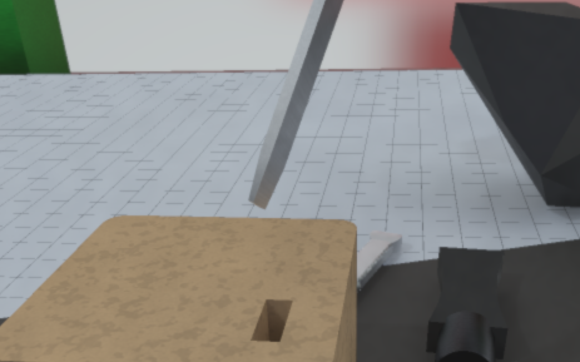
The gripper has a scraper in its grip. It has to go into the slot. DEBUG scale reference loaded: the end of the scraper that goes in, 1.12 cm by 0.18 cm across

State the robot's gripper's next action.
Tilt the scraper's rear end 24° to the left and 25° nearer to the camera, pivoting on its tip. Twist it 6° anticlockwise, as seen from its rear end. Move the scraper 1.3 mm nearer to the camera. Then push it straight in.

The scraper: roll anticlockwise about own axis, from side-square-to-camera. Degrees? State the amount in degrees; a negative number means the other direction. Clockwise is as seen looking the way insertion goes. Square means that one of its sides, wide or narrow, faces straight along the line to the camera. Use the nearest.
-15

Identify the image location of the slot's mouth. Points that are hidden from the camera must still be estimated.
(272, 319)

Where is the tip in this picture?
(257, 205)

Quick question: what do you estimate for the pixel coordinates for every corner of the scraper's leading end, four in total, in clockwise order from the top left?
(248, 200), (253, 202), (265, 209), (260, 208)

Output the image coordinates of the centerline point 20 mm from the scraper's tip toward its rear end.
(297, 90)

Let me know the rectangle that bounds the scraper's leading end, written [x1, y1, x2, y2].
[248, 200, 265, 209]

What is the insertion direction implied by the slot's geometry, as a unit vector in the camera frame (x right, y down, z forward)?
[0.04, 0.84, 0.54]

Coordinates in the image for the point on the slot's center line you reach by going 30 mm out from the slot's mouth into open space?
(260, 161)

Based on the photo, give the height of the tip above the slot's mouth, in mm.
22.1

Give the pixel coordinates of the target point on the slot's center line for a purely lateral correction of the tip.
(264, 207)

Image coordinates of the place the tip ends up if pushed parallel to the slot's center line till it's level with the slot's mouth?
(266, 316)

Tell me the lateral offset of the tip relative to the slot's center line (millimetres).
1.7
